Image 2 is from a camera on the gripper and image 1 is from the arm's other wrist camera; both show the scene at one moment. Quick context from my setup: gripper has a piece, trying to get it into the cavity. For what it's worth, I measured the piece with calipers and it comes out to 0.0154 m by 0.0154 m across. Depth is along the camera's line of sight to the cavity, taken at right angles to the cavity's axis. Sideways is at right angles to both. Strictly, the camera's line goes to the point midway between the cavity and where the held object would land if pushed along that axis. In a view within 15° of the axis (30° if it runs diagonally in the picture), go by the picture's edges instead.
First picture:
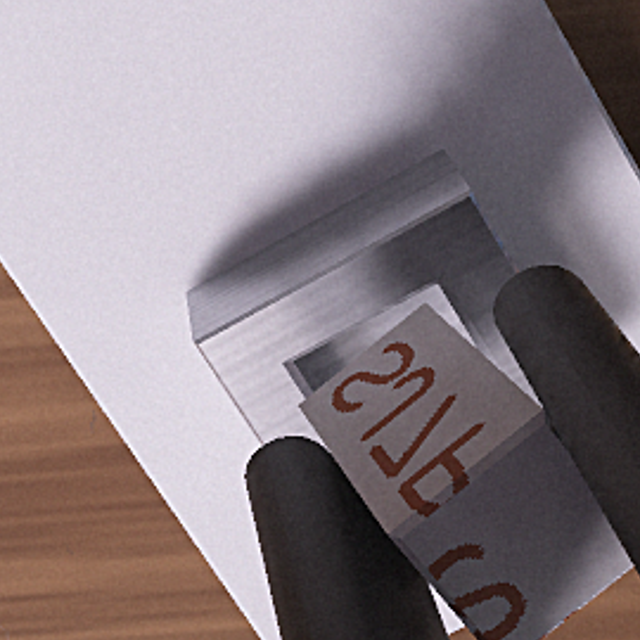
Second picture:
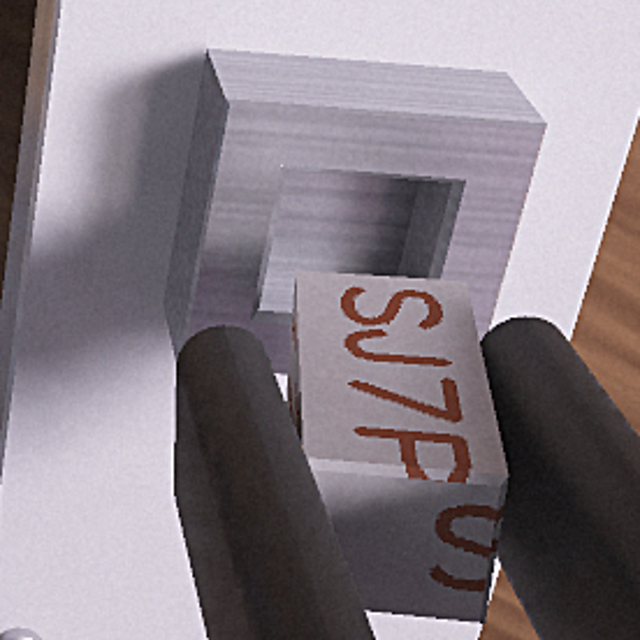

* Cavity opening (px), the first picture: [405, 389]
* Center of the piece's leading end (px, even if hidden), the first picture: [407, 409]
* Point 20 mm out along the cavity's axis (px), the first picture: [449, 496]
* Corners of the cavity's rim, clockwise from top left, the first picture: [294, 365], [439, 287], [517, 413], [373, 487]
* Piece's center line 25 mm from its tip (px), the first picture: [509, 526]
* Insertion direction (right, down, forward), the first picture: [0.05, -0.30, 0.95]
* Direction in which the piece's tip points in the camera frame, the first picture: [-0.08, -0.17, 0.98]
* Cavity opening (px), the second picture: [355, 252]
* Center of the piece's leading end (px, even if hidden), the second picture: [372, 339]
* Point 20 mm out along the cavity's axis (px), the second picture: [409, 369]
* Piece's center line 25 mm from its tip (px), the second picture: [393, 518]
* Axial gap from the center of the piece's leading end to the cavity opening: 10.0 mm
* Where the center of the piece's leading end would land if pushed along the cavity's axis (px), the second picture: [348, 283]
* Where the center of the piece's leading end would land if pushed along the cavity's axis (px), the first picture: [388, 361]
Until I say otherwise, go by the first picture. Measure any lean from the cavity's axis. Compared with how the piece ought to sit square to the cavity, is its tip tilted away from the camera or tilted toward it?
Away from the camera
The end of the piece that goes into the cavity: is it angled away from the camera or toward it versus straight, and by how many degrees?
Away from the camera, 4°
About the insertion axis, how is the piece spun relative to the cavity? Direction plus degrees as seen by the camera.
CCW 7°
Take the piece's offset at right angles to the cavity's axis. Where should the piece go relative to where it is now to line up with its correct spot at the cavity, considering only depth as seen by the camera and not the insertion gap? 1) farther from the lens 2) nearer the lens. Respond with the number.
1
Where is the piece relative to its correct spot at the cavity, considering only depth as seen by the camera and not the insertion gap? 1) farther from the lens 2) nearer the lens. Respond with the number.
2
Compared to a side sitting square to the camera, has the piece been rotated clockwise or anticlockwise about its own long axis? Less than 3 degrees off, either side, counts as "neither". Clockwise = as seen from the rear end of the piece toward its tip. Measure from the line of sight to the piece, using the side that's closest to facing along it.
neither
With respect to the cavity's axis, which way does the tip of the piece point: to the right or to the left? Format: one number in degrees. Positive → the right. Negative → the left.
-9
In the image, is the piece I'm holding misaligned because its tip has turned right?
No
